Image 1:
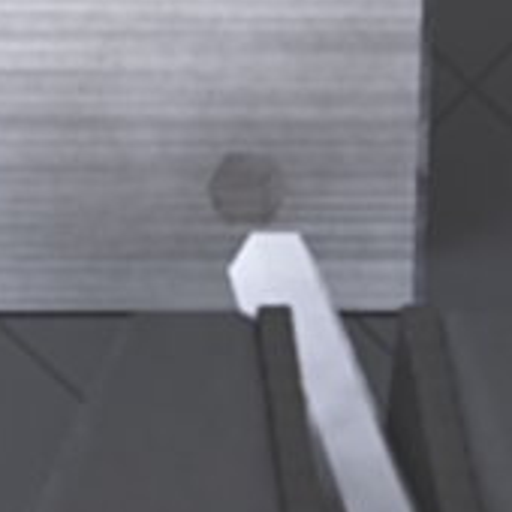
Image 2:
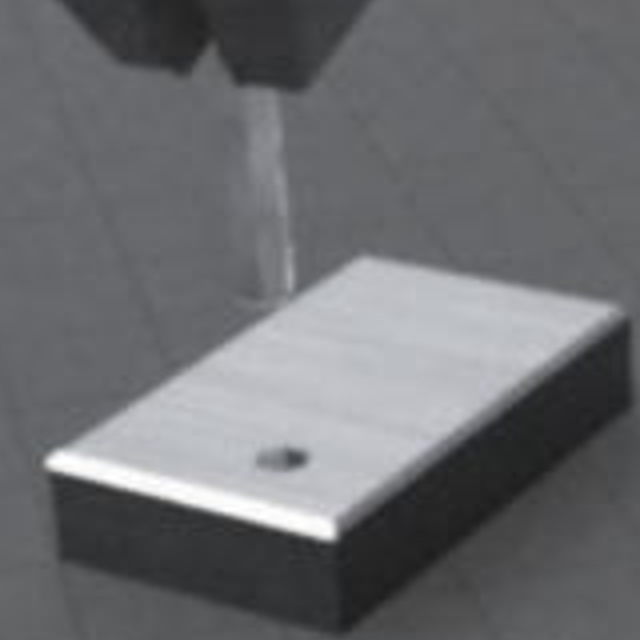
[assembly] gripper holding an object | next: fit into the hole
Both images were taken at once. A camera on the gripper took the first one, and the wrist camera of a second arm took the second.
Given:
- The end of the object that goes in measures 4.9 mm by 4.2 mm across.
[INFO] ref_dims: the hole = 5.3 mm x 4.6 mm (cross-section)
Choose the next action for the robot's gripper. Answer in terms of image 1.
It's lined up and straight, so slide it straight in.
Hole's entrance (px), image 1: [248, 189]
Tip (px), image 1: [273, 268]
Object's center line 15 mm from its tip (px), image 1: [309, 369]
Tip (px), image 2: [266, 297]
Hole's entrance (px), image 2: [282, 459]
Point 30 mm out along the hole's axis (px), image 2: [252, 128]
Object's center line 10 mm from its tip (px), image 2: [256, 185]
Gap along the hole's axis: 14.9 mm
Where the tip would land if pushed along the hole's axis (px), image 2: [280, 459]
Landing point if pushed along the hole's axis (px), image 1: [245, 189]
